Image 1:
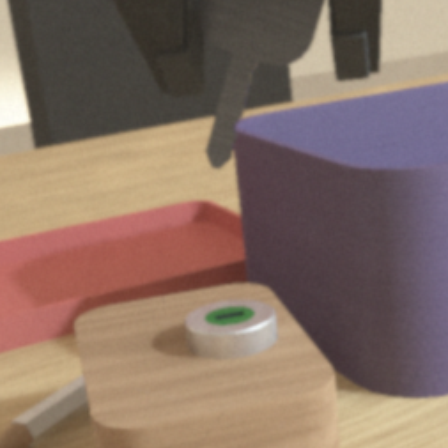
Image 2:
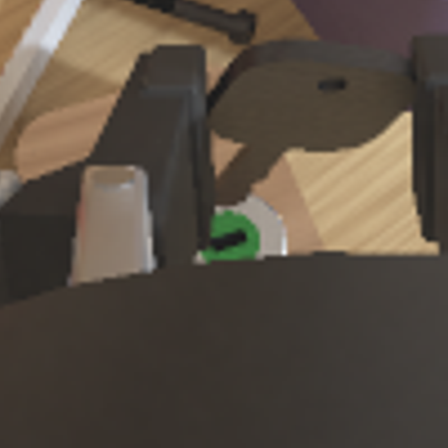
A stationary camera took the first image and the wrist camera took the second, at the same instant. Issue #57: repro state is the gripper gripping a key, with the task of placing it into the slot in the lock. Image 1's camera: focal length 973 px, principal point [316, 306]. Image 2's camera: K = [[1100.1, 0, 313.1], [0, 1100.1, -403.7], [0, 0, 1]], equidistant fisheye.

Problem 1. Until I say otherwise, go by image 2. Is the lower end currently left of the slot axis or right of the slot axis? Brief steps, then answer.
Lower end at [222, 201], slot at [228, 240]
Gap along the axis ≈ 36.8 mm
Pushed straight in, it lands at [233, 246]
Its miss has a component of 5.5 px right
Scale that way ≈ 5.21 px/mm
Offset = 5.5 / 5.21 = 1.1 mm
Final answer: right
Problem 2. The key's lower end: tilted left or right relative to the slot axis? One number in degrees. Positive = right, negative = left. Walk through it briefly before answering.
Lower end at [222, 201]
50 mm back along its center line: [343, 60]
If it were straight, that would be at [199, 102]
The difference has a component of 142.5 px right
At about 7.97 px/mm, that's 142.5 / 7.97 = 17.9 mm
Its top leans asin(17.9 / 50) = 21° that way, so its lower end points left
Final answer: -21
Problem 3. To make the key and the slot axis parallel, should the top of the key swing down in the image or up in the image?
down
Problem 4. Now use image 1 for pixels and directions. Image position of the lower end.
[215, 167]
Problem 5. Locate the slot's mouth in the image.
[229, 315]
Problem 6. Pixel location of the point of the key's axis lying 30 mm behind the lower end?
[252, 37]
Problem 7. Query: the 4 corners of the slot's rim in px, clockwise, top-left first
[214, 316], [242, 311], [245, 315], [216, 320]
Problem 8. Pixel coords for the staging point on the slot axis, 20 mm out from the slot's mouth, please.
[220, 236]
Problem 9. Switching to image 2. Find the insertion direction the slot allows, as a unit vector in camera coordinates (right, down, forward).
[-0.01, 0.72, 0.70]
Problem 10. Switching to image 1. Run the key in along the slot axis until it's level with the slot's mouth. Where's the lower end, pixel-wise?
[233, 317]
